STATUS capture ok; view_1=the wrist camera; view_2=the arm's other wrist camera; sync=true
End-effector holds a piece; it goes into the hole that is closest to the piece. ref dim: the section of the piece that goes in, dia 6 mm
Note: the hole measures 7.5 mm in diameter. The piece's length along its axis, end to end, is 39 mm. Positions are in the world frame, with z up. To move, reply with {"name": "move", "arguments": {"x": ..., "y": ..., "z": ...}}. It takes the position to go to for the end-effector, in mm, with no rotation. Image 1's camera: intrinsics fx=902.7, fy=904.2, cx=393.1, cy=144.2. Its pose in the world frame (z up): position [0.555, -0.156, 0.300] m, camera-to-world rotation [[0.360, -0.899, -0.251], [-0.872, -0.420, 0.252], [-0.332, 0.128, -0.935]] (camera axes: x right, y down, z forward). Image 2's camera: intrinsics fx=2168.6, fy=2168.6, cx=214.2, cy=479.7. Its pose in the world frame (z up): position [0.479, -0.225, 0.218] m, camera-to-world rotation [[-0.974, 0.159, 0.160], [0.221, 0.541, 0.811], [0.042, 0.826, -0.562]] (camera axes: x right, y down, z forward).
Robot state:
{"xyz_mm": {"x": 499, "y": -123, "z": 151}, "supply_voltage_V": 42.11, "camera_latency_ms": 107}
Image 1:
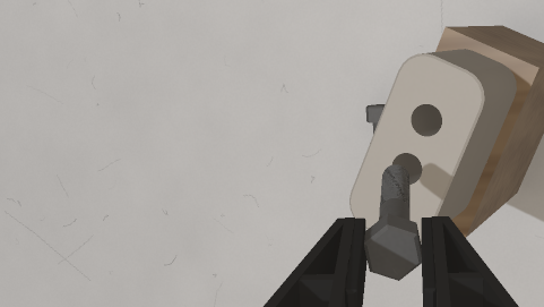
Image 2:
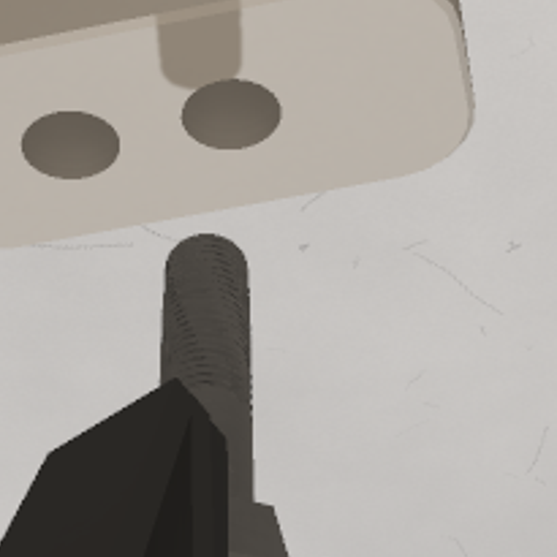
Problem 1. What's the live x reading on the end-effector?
499
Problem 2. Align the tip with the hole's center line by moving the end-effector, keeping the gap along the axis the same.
{"name": "move", "arguments": {"x": 497, "y": -121, "z": 151}}
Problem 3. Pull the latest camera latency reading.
107 ms
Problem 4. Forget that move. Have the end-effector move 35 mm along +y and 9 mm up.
{"name": "move", "arguments": {"x": 499, "y": -88, "z": 160}}
